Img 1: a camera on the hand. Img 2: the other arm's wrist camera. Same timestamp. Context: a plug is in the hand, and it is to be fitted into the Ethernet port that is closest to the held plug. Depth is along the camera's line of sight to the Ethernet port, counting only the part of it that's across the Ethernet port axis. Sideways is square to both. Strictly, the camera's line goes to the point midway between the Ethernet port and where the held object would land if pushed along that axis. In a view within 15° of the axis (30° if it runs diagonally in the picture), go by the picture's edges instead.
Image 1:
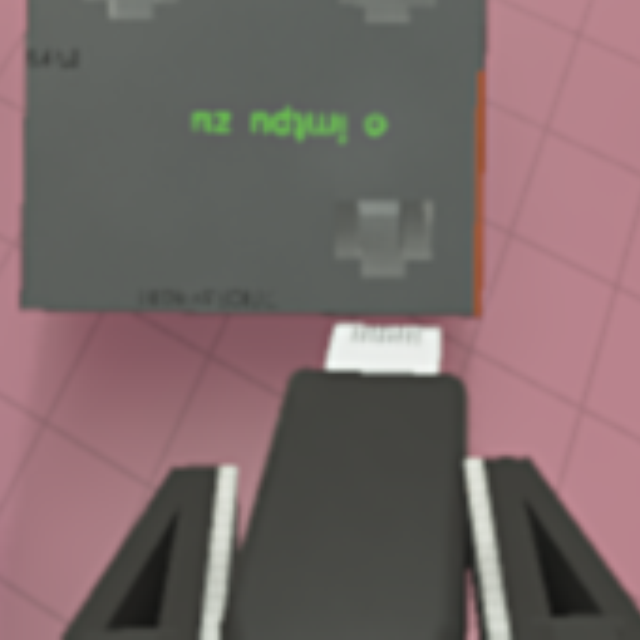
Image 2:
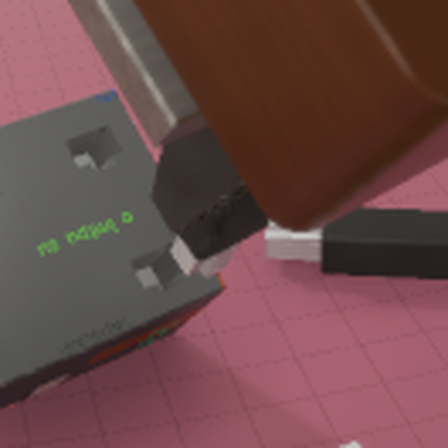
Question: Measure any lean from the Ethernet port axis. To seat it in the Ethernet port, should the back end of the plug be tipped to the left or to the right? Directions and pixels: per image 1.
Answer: right
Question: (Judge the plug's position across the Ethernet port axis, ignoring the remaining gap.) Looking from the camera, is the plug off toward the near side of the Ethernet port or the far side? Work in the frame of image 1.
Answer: Far side
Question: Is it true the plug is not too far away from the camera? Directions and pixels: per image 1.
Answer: No
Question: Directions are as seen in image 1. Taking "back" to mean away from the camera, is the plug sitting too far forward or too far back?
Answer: too far back
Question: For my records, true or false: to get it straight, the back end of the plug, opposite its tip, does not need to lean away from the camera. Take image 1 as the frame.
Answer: False
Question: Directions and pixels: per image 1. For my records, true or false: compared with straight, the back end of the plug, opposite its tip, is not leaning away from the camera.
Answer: True
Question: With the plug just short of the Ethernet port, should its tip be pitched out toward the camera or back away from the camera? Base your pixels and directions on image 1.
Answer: Out toward the camera
